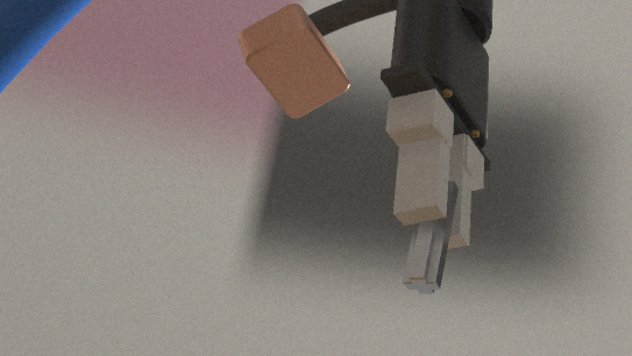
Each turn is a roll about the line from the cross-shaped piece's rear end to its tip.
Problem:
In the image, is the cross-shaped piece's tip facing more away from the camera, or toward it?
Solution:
Toward

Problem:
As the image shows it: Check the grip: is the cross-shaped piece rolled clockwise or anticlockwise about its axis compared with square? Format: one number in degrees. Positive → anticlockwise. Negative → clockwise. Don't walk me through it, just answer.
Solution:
-7

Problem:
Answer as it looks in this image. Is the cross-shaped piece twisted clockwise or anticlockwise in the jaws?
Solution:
Clockwise
